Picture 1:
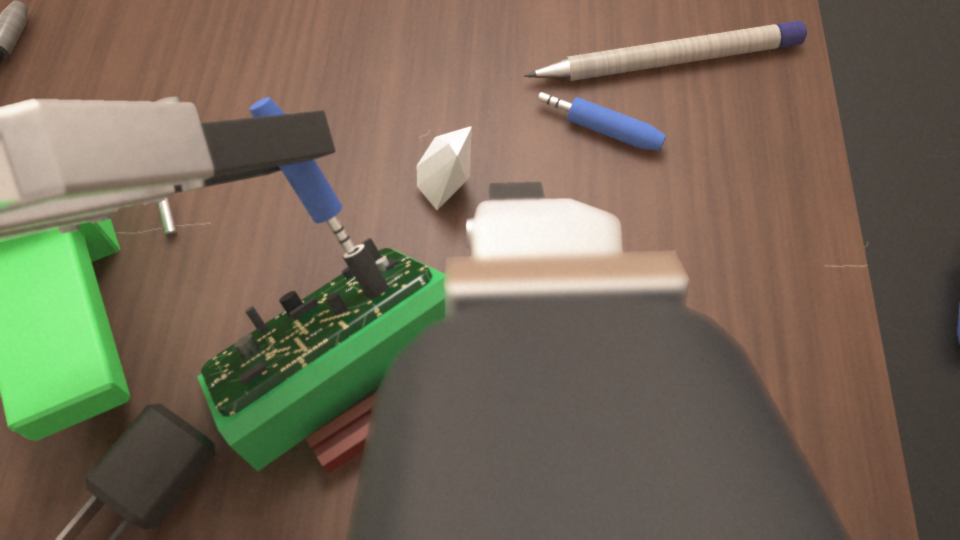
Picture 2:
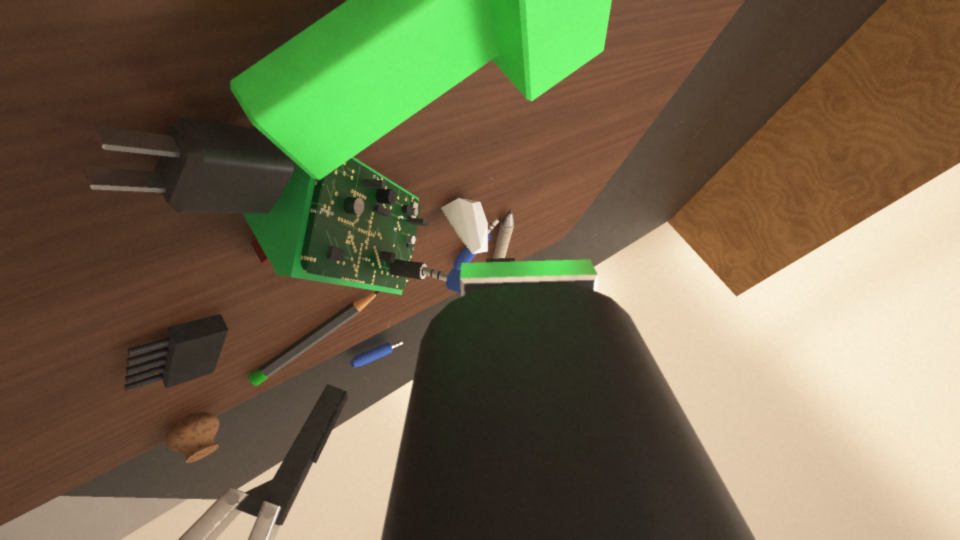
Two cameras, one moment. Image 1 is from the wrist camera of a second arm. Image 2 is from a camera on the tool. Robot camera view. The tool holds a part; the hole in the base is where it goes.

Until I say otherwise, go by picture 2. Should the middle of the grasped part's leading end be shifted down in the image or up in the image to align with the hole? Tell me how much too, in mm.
down, 0.5 mm
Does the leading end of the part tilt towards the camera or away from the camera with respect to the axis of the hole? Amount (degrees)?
away, 3 deg
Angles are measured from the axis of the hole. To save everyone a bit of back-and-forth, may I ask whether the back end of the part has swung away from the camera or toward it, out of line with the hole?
Toward
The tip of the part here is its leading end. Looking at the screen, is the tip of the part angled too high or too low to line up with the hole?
Too high
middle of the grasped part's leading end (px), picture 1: (351, 250)
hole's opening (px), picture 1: (353, 251)
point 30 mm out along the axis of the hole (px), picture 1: (301, 163)
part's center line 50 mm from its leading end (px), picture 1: (260, 105)
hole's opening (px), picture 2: (423, 271)
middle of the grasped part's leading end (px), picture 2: (423, 270)
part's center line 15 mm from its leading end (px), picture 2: (453, 279)
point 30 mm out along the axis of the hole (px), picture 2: (487, 280)
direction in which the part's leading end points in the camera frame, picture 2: [-0.89, -0.26, 0.37]
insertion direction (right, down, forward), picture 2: [-0.94, -0.13, 0.32]
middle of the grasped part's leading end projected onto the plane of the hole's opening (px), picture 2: (423, 270)
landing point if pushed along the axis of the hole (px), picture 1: (351, 251)
